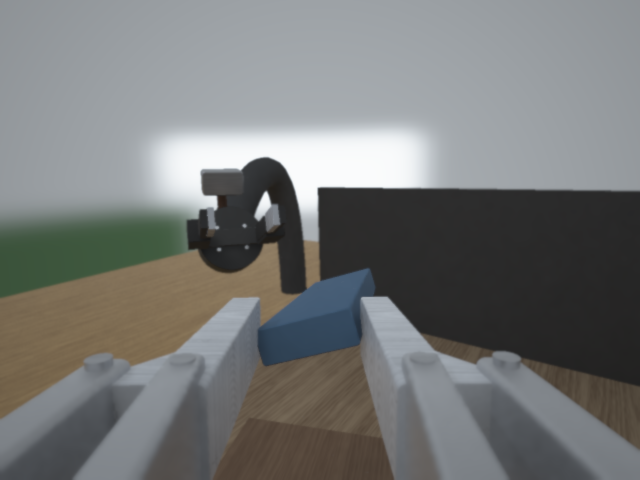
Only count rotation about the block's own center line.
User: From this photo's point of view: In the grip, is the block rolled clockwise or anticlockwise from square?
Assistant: Anticlockwise
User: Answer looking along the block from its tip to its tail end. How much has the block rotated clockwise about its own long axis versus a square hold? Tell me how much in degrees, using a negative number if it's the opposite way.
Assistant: 16
